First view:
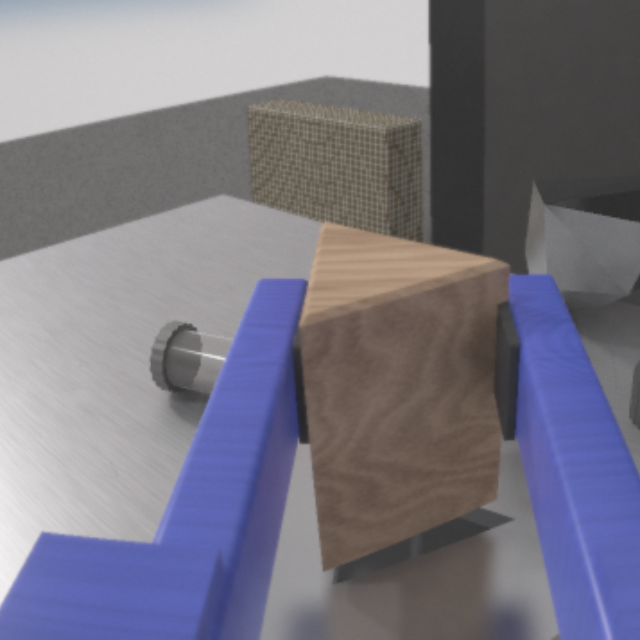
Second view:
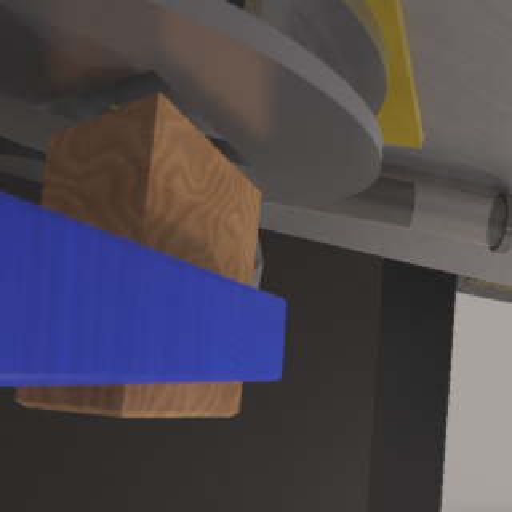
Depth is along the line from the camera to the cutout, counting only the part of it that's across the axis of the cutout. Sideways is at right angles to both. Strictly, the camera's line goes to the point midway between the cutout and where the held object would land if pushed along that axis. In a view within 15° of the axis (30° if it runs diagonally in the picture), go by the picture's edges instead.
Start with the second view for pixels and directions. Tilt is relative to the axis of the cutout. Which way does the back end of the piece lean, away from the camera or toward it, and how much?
Toward the camera, 4 degrees.

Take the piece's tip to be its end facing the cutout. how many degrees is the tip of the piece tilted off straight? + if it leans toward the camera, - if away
-4°

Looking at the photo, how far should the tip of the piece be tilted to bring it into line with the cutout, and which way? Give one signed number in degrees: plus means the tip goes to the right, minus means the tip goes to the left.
-2°

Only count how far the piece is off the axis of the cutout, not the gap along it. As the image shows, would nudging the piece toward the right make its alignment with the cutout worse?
Yes

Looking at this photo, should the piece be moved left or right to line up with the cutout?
It should be moved left.

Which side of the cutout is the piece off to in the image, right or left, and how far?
Right, 2 mm

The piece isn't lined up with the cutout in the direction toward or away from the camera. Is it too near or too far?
Too near

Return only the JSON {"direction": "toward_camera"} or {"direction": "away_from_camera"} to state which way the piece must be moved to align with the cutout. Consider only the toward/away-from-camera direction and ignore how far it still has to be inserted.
{"direction": "away_from_camera"}

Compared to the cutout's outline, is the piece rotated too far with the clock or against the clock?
against
